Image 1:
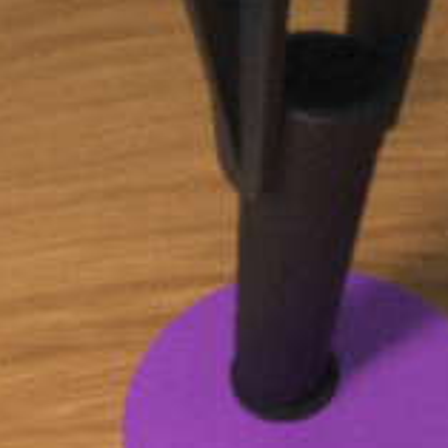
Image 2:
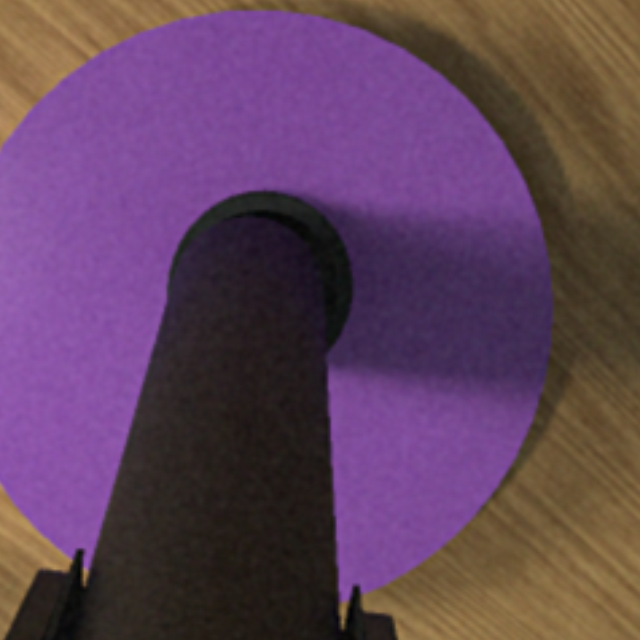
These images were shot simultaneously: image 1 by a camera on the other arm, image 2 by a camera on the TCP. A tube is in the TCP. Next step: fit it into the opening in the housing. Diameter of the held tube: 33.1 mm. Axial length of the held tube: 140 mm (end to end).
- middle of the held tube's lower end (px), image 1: (278, 368)
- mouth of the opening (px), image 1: (284, 369)
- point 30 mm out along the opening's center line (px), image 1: (280, 319)
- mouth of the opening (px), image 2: (259, 293)
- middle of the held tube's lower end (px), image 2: (246, 294)
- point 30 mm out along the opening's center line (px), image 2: (255, 324)
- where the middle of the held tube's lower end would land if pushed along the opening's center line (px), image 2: (247, 291)
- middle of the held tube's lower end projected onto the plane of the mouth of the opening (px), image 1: (278, 373)
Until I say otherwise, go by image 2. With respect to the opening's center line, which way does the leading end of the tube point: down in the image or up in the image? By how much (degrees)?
10 deg up
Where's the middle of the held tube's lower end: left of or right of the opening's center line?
left
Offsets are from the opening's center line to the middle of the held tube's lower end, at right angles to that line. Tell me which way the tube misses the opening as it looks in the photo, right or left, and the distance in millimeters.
Left, 2.6 millimeters
